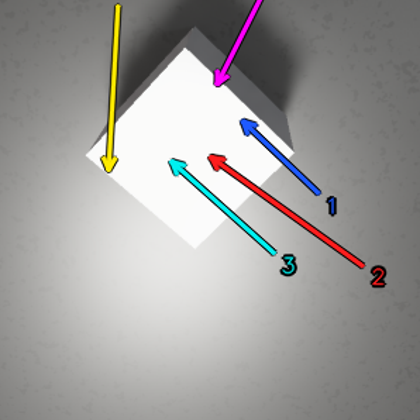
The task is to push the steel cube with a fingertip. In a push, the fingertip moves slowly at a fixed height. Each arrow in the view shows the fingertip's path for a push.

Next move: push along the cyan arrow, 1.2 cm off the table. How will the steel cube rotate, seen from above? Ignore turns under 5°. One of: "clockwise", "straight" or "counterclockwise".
clockwise
